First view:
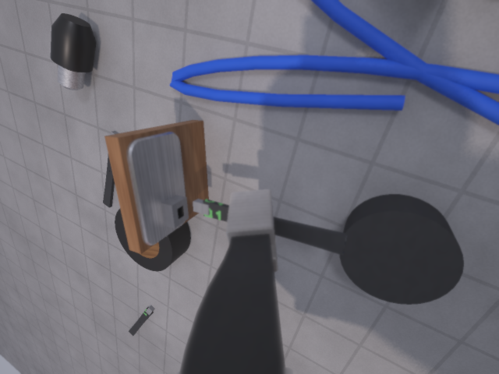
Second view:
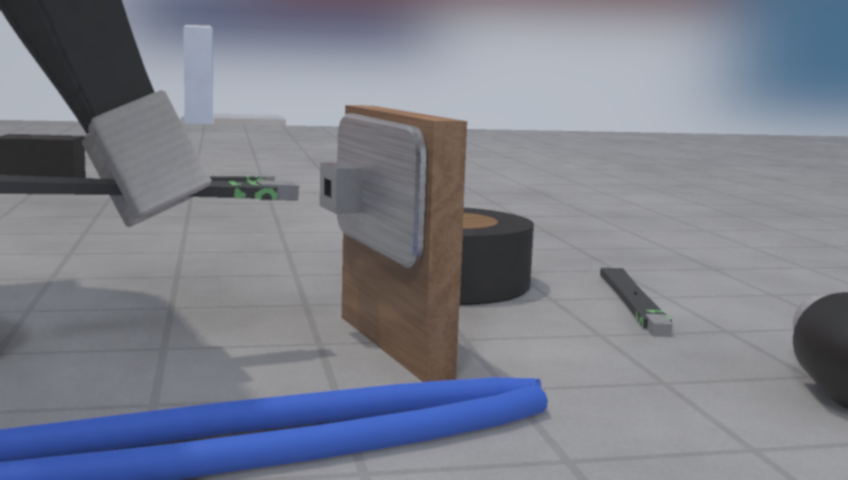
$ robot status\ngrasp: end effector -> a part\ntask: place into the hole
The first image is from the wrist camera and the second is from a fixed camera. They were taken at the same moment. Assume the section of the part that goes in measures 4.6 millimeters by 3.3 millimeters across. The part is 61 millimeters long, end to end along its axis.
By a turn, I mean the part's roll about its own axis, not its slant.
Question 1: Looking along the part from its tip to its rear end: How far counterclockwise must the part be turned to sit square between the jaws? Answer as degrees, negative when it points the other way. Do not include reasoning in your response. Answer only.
-18.9
